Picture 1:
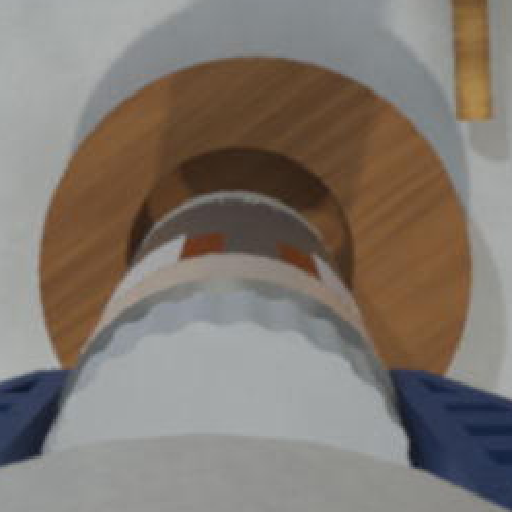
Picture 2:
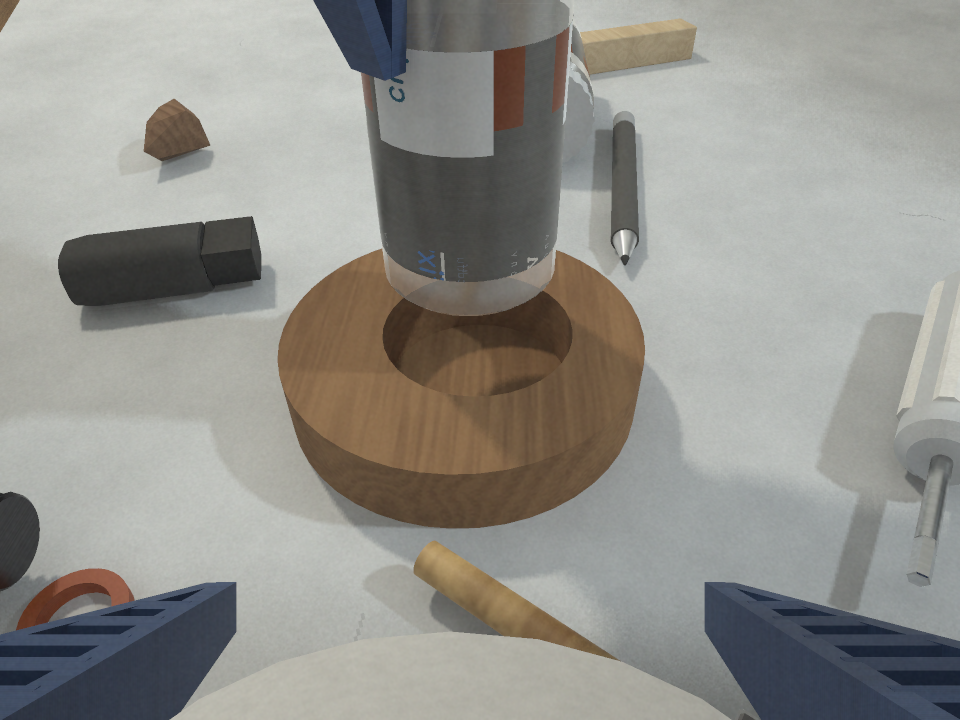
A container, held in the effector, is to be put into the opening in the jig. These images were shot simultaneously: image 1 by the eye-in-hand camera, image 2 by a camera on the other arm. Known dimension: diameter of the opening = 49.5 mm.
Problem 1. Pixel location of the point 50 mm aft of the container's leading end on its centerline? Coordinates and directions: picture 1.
(230, 387)
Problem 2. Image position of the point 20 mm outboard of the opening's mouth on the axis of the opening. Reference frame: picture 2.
(476, 265)
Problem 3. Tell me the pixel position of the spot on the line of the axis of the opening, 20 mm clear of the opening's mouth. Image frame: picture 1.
(240, 283)
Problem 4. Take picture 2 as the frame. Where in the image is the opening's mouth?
(477, 329)
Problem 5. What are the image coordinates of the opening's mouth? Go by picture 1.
(240, 260)
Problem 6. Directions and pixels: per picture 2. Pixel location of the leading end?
(470, 268)
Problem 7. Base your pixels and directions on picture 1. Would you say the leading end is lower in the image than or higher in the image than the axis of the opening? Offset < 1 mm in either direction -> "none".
lower
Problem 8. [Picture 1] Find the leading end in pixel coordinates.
(233, 295)
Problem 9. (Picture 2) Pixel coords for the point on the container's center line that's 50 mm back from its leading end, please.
(464, 60)
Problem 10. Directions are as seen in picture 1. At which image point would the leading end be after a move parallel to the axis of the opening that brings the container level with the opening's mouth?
(234, 274)
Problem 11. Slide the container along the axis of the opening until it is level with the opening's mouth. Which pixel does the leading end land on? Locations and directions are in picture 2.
(471, 322)
